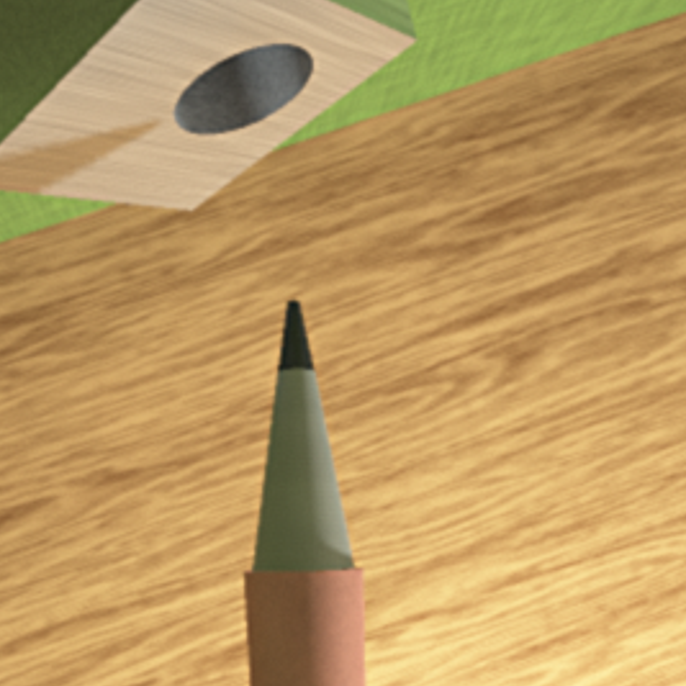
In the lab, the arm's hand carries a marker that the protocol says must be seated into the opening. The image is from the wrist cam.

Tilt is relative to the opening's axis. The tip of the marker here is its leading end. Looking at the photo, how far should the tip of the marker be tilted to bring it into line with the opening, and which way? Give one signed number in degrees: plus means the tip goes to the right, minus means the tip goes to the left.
-17°

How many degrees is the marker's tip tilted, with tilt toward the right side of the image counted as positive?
17°

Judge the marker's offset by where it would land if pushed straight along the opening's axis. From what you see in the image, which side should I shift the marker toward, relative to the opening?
The right

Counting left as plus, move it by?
-2 mm

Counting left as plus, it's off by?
2 mm
